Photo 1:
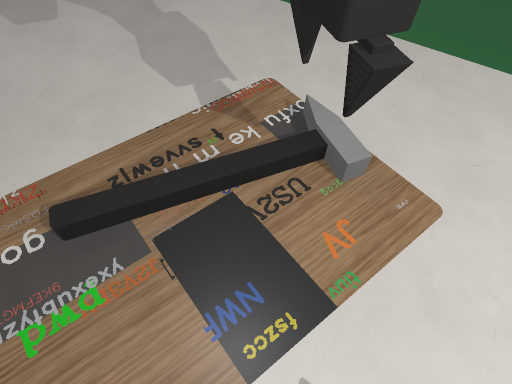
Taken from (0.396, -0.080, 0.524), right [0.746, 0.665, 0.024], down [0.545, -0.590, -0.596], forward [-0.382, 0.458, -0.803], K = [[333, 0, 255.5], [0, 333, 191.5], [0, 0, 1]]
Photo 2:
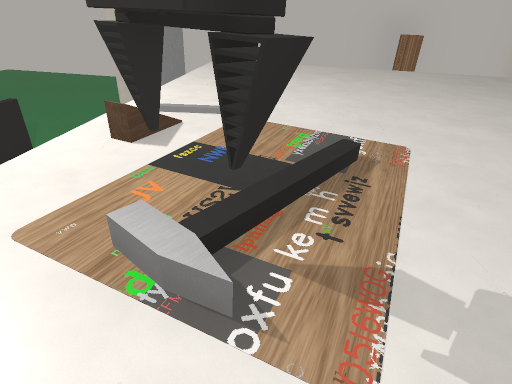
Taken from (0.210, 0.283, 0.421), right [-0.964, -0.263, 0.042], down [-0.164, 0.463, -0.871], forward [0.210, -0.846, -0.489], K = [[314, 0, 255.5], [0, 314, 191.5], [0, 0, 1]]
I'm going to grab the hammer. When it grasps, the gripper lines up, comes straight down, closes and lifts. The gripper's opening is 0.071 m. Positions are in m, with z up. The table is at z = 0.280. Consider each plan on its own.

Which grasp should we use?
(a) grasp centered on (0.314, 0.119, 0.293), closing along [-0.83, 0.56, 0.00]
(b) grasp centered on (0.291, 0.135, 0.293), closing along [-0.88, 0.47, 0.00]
(b)

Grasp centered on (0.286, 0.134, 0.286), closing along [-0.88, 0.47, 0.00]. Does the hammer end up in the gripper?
Yes.

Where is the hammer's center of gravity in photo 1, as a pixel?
(316, 145)

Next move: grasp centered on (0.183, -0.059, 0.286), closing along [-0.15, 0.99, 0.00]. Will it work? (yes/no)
no

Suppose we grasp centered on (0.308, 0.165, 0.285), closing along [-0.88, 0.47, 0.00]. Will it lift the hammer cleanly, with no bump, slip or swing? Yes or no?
No

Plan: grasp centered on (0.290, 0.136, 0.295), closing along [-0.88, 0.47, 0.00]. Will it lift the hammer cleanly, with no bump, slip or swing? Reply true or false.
true
